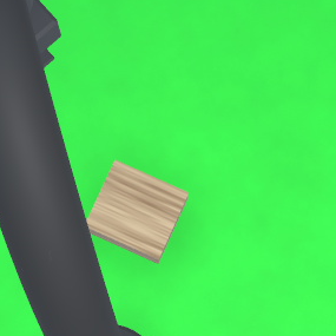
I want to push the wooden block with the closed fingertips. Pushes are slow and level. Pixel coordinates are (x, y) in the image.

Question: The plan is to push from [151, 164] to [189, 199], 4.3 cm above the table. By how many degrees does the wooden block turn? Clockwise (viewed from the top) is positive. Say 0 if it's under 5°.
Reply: 10
